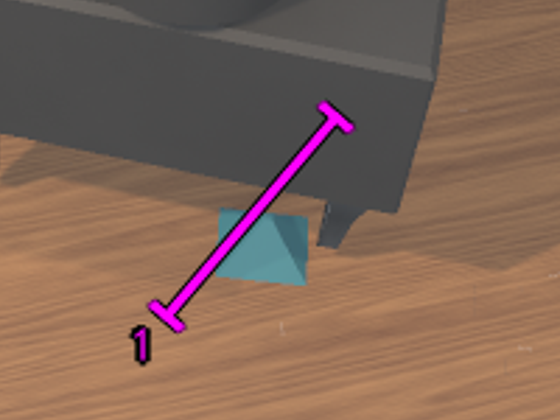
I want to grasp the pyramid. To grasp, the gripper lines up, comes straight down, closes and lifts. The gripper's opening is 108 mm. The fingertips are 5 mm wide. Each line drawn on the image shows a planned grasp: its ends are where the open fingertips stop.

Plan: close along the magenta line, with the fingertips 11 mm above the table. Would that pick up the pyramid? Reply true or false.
false
